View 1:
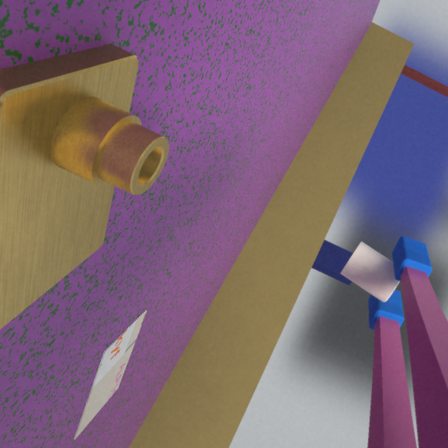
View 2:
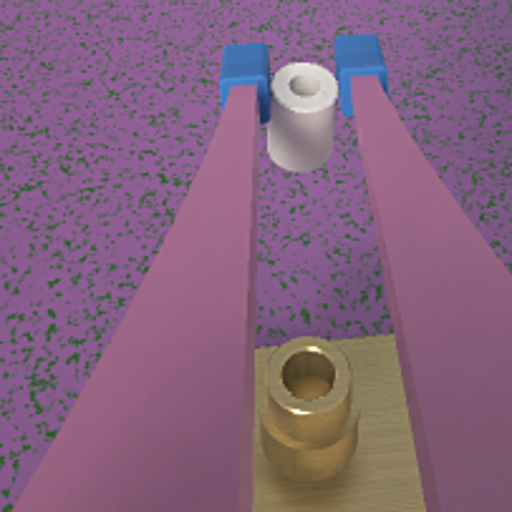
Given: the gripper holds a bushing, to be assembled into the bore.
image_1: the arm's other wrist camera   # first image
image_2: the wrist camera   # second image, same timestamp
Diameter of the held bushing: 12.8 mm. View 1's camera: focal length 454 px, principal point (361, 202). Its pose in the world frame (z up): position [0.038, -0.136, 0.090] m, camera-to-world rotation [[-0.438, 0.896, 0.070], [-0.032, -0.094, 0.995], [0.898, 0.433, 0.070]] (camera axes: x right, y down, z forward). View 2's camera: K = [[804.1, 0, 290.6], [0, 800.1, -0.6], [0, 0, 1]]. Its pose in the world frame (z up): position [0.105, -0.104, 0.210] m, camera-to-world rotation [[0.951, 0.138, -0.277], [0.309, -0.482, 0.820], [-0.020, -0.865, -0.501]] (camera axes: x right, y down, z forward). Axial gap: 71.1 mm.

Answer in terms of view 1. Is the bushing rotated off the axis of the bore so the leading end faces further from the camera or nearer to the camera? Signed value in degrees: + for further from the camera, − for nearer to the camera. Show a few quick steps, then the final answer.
If it were straight, the bushing would be seen about 96° from end-on
It's seen about 89° from end-on
Its rear end leans 96 - 89 = 7° nearer to the camera, so its leading end points further from the camera
Final answer: 7
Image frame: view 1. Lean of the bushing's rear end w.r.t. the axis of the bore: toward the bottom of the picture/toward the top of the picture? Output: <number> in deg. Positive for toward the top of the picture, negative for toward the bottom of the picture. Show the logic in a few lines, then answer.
Leading end at (351, 257)
10 mm back along its center line: (376, 274)
If it were straight, that would be at (377, 270)
The difference has a component of 4.4 px toward the bottom of the picture
At about 3.02 px/mm, that's 4.4 / 3.02 = 1.5 mm
Its rear end leans asin(1.5 / 10) = 9° that way, so its leading end points toward the top of the picture
Final answer: -9
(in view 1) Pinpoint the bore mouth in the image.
(151, 166)
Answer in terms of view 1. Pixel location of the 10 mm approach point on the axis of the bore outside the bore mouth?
(180, 180)
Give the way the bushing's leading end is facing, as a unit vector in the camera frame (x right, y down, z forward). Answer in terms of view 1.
[-0.84, -0.55, 0.06]
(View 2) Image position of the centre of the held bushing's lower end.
(299, 146)
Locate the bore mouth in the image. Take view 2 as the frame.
(308, 372)
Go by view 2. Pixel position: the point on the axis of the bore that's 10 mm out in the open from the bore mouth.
(308, 345)
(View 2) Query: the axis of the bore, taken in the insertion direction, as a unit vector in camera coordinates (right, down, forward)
[0.02, 0.87, 0.50]
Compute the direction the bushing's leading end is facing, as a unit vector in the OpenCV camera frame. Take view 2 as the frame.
[-0.05, 0.77, 0.64]
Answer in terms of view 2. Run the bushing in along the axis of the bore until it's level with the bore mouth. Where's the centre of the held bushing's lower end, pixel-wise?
(303, 372)
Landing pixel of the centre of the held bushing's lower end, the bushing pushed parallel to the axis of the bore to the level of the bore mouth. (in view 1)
(152, 163)
